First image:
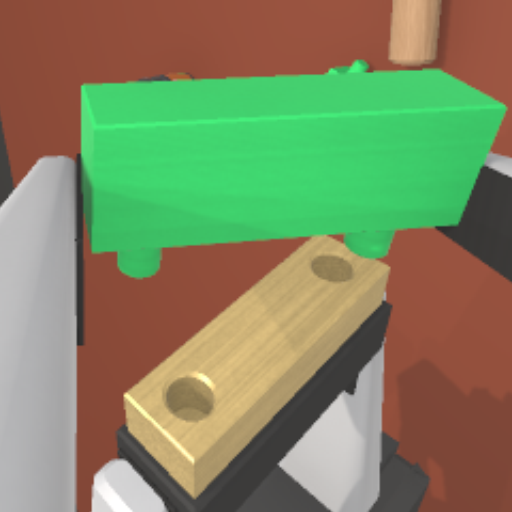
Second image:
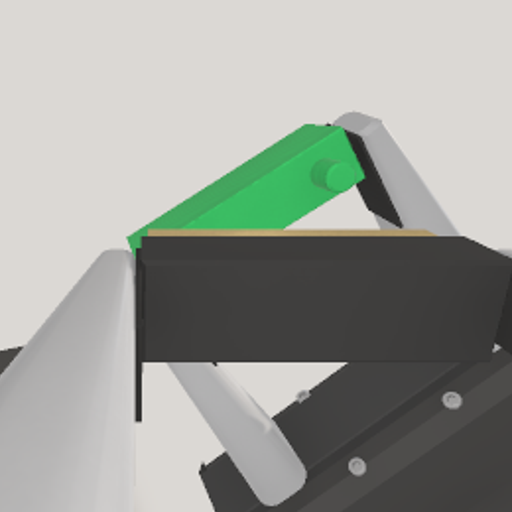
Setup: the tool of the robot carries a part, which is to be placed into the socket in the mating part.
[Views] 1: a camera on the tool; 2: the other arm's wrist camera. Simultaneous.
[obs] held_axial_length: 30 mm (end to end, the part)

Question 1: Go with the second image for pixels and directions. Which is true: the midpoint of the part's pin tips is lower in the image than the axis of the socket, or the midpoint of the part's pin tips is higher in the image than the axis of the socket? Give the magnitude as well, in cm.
higher, 0.45 cm
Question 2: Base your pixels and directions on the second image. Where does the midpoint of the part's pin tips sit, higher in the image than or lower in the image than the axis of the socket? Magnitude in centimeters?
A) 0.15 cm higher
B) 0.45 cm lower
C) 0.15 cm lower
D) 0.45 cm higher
D
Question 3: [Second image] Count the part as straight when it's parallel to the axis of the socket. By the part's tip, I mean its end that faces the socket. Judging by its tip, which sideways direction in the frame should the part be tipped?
Left
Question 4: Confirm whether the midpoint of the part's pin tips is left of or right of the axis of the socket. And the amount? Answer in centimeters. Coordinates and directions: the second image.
left, 0.11 cm
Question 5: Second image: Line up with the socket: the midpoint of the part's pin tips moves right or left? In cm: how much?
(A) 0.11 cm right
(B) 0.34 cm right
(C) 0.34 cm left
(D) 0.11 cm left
A
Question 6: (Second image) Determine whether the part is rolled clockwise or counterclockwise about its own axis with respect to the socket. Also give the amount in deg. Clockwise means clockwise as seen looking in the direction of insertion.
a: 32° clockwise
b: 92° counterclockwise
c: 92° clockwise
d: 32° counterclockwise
a
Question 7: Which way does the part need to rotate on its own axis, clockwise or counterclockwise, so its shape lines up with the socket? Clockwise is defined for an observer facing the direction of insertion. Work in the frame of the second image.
counterclockwise
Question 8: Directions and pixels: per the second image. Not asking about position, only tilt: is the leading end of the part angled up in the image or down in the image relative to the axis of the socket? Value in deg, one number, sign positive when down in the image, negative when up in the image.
-2
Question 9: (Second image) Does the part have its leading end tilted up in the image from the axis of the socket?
yes
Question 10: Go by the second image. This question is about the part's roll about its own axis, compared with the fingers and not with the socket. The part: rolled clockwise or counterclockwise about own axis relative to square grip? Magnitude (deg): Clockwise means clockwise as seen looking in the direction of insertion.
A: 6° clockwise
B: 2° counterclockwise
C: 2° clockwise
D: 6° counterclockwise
D
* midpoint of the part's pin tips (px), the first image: (254, 256)
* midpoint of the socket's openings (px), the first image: (268, 323)
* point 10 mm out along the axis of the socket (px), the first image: (272, 282)
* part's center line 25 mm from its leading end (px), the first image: (280, 123)
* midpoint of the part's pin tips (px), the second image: (264, 226)
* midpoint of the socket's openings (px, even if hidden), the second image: (282, 263)
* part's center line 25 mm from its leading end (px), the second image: (231, 205)
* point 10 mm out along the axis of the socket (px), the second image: (270, 248)
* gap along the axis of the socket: 1.20 cm
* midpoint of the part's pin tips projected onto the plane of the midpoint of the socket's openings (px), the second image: (278, 242)
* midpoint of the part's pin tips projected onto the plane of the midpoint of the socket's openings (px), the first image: (250, 306)
